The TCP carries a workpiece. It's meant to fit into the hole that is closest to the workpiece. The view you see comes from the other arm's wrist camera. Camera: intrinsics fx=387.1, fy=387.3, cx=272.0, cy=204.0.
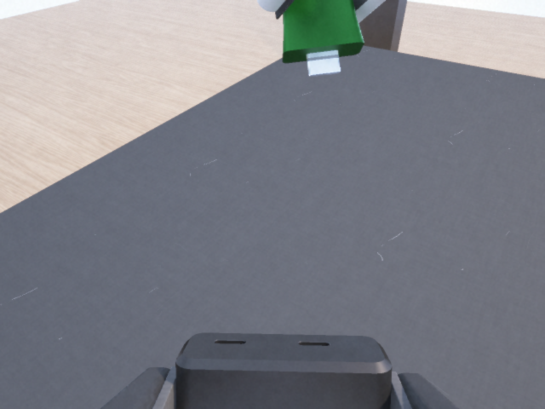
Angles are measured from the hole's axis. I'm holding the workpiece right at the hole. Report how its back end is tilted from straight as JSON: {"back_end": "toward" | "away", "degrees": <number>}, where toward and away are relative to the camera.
{"back_end": "away", "degrees": 5.4}
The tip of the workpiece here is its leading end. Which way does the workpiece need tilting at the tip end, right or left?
Left
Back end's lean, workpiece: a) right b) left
b
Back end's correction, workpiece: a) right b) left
a
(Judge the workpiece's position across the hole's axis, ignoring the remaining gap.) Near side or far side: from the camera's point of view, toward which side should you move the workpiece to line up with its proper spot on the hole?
Far side
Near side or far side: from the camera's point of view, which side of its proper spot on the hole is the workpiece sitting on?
Near side
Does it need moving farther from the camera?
Yes.
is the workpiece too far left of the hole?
no
